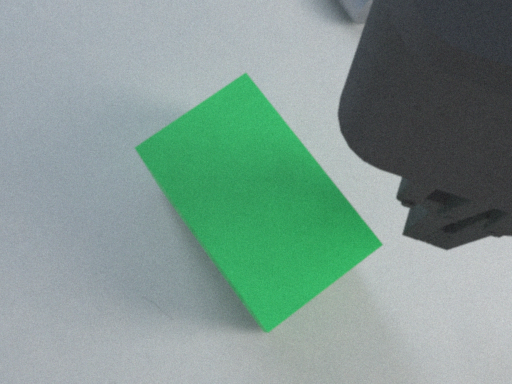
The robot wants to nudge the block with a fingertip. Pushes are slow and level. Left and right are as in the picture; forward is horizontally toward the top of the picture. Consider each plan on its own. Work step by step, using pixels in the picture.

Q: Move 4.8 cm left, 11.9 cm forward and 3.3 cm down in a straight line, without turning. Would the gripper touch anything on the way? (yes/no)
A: Path of the gripper's tip: [428, 227] to [305, 21]
Height above the table: 4.3 cm to 1.0 cm
Nothing is in the way.
Answer: no

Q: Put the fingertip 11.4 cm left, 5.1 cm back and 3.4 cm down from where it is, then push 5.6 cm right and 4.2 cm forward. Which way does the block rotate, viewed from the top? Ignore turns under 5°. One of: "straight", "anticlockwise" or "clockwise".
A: Center of mass: [255, 212]
Path: [172, 346] to [290, 257]
Looking along the push, its line passes 2.4 cm right of the center of mass.
Pushing on the right turns it counterclockwise.
Answer: anticlockwise
